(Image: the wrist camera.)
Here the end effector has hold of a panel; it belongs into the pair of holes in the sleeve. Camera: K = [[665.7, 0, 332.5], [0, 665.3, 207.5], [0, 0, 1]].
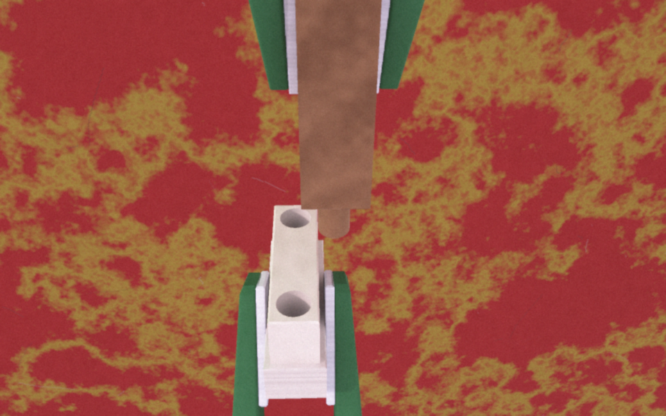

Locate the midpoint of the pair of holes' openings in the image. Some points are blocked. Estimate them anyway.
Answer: (294, 257)
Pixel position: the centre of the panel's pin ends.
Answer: (331, 190)
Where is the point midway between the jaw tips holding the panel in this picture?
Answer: (332, 63)
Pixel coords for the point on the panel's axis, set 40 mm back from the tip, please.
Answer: (333, 27)
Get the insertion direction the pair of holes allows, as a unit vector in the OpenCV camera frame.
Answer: [-0.01, 0.78, 0.62]
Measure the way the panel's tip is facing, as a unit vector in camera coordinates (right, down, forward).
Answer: [-0.01, 0.78, 0.62]
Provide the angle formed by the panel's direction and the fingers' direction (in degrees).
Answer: 23.4°
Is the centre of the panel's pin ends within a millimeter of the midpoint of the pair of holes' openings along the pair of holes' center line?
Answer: No
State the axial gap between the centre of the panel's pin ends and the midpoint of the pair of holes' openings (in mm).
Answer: 10.7 mm
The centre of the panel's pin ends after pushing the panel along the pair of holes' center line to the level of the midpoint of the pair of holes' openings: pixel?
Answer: (331, 225)
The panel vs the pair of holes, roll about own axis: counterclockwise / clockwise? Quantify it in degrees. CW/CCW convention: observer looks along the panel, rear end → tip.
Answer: 0.0°
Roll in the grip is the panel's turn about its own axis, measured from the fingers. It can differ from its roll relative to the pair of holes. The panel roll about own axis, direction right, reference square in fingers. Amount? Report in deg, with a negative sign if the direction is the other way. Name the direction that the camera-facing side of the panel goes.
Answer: 0.0
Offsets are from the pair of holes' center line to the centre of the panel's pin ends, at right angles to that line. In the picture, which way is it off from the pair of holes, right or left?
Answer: right
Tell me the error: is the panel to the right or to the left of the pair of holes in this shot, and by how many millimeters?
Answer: To the right, 8.8 millimeters
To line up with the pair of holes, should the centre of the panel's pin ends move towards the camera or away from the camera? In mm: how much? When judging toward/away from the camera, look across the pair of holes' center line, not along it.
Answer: Towards, 11.4 mm
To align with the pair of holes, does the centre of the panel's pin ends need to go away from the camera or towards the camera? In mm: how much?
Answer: Towards, 11.4 mm
